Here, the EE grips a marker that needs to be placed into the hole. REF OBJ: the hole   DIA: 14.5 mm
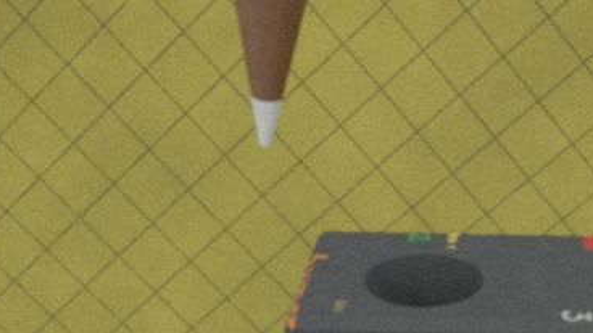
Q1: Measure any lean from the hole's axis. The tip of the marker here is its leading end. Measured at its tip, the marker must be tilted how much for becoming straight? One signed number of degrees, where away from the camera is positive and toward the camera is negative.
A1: -8°

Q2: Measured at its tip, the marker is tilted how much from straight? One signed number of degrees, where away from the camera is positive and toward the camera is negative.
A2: +8°

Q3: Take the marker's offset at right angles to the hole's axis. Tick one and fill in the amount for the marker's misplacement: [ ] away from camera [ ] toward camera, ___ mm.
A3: Away from camera, 4.9 mm

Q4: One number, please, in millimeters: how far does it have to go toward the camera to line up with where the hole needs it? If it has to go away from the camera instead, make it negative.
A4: +4.9 mm

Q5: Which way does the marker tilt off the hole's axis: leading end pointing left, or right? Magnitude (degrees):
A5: Left, 7°

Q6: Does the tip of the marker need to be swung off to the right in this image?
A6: Yes.

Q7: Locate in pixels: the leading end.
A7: (265, 143)

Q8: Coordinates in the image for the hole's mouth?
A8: (423, 279)

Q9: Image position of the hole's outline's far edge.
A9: (419, 254)

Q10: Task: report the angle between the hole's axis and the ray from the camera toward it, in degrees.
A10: 64°

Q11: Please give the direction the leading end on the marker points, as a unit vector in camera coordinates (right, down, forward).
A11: [-0.13, 0.75, 0.65]

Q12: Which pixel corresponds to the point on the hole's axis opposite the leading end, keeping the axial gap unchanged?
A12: (423, 152)

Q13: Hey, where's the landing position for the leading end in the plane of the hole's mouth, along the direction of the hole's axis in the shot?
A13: (276, 268)

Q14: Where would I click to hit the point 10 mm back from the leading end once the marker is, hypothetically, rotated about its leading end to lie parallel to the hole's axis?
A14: (256, 54)
